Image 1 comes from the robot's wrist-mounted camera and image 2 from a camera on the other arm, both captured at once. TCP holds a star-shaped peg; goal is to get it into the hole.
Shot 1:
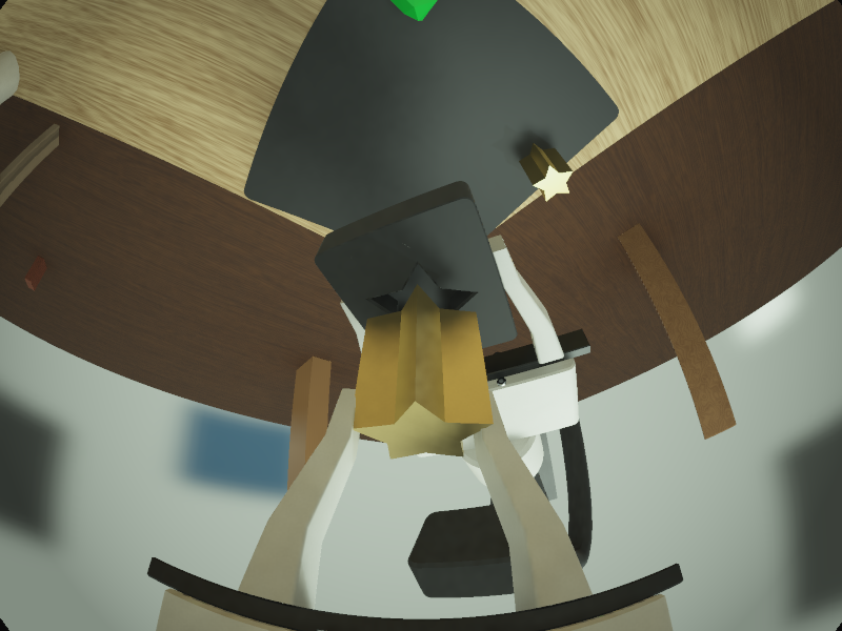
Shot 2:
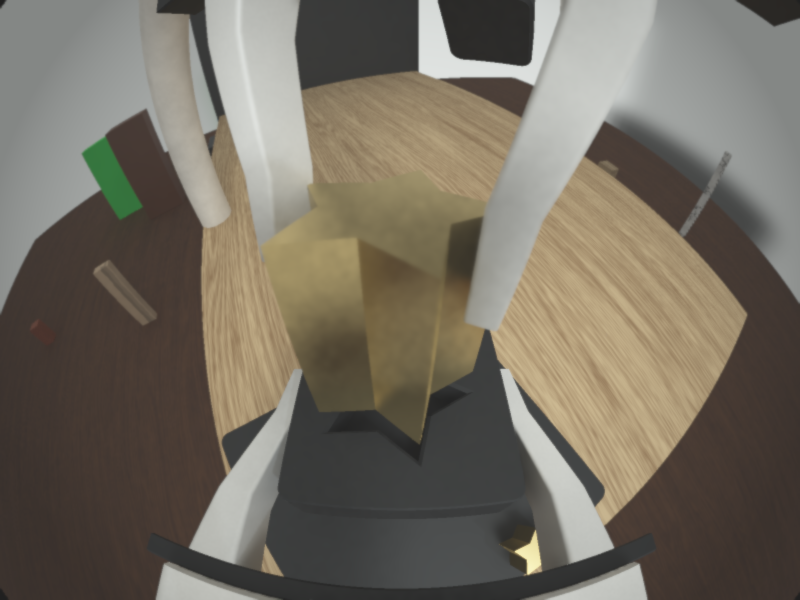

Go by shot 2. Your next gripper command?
It's lined up and straight, so guide it straight in.
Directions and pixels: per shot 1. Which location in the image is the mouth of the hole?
[422, 309]
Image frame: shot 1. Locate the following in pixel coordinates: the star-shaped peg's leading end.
[422, 327]
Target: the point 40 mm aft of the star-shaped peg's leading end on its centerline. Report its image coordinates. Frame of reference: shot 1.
[422, 420]
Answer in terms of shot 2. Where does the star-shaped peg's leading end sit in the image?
[391, 372]
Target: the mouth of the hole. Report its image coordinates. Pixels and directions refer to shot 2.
[392, 393]
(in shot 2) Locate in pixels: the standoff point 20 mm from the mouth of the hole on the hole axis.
[391, 349]
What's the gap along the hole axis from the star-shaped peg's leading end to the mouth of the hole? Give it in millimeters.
10.6 mm
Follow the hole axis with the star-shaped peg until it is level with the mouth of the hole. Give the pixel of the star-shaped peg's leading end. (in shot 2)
[392, 393]
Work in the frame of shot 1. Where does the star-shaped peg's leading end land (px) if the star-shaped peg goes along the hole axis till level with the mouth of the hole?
[422, 309]
